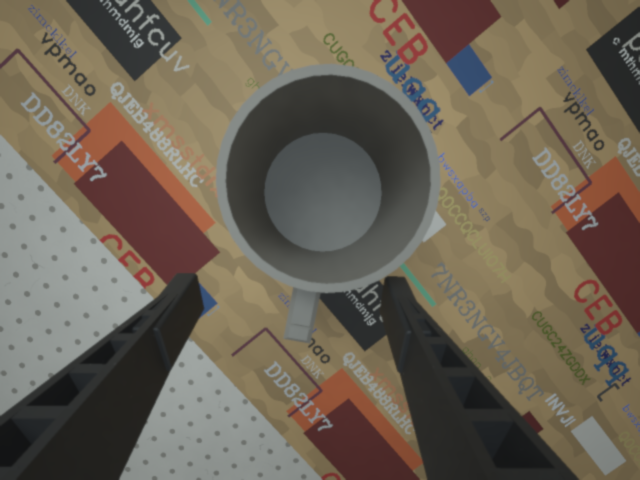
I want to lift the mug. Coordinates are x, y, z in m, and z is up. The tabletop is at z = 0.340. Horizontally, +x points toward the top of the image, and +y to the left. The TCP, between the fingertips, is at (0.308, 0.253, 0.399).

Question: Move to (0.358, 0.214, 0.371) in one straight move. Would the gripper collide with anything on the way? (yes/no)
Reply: yes

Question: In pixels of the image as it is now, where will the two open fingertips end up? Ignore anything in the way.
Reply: (291, 185) and (443, 188)

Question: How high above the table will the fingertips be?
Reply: 0.031 m
